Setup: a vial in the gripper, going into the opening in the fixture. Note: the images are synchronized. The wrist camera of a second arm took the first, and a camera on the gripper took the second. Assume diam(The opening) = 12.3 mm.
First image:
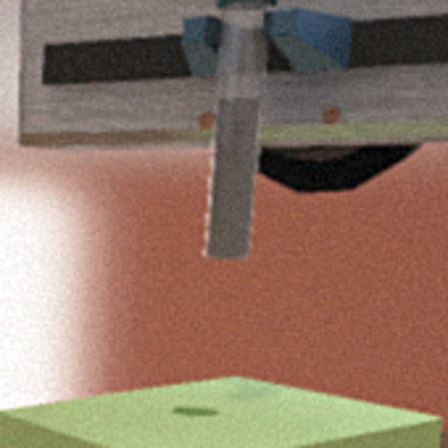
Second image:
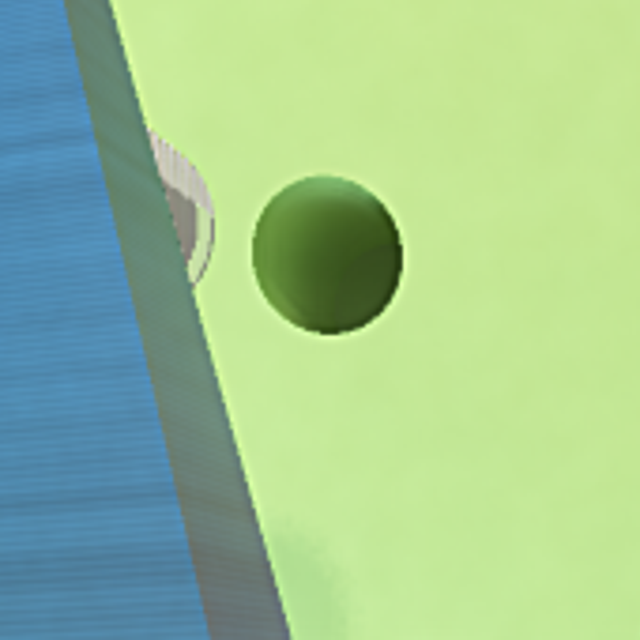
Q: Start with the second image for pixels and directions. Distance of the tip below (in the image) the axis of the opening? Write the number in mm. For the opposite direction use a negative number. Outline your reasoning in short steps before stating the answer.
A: Tip at (132, 228), opening at (326, 253)
Gap along the axis ≈ 40.1 mm
Pushed straight in, it lands at (282, 321)
Its miss has a component of 64.6 px toward the bottom of the picture
Scale that way ≈ 13.25 px/mm
Offset = 64.6 / 13.25 = 4.9 mm
Answer: 4.9
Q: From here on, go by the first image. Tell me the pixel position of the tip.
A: (227, 258)
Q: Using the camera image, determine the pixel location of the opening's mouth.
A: (195, 411)
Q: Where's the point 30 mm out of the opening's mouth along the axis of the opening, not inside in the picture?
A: (203, 298)
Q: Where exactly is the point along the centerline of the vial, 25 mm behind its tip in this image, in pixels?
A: (234, 157)
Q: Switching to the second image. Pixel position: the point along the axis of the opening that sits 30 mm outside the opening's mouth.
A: (228, 176)
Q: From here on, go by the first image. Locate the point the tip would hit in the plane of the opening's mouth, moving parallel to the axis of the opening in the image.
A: (215, 409)
